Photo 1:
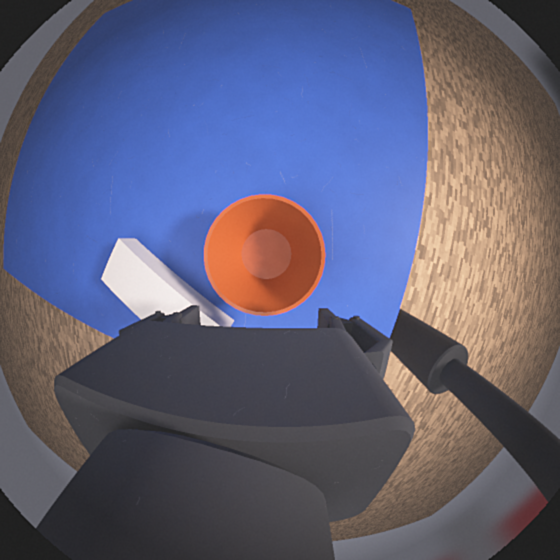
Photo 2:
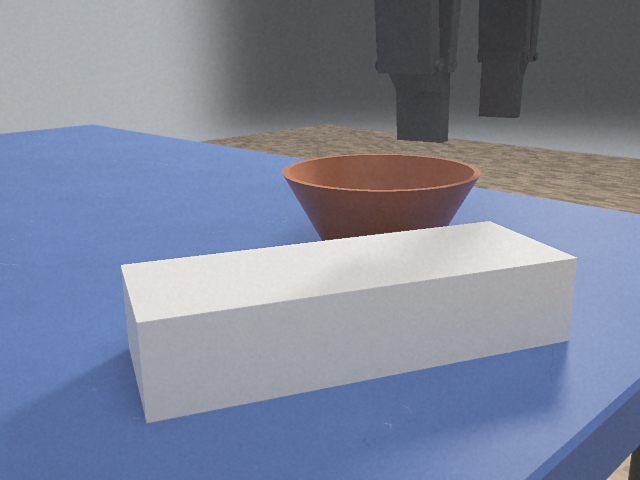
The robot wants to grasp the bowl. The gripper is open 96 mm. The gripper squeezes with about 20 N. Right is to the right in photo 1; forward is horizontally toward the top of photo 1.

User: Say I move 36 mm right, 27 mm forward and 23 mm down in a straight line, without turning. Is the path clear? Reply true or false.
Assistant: true
